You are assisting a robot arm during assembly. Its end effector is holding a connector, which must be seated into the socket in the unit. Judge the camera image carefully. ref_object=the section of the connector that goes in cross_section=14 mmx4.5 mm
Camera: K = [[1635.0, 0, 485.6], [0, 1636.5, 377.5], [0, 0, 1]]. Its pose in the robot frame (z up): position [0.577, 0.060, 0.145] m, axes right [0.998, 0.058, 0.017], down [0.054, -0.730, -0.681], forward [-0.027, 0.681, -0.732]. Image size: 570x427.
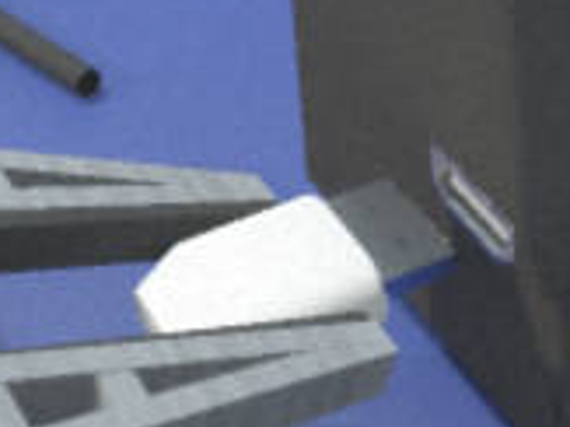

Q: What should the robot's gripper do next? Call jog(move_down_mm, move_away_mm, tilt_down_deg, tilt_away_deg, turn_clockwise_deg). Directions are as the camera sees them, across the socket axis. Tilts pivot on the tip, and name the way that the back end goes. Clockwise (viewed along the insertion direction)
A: jog(0.0, 0.0, 0, 0, 0)
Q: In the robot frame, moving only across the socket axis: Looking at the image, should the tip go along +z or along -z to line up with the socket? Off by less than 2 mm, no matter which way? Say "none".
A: none
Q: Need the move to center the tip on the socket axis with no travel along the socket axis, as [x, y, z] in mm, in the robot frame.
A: [0.0, 0.0, 0.0]
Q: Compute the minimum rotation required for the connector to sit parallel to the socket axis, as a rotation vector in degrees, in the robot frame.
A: [0, 0, 0]
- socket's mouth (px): (472, 209)
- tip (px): (422, 229)
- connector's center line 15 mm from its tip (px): (296, 279)
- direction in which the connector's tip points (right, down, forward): [0.85, -0.38, 0.37]
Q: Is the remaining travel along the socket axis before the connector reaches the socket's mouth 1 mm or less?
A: no
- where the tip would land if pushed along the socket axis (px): (472, 209)
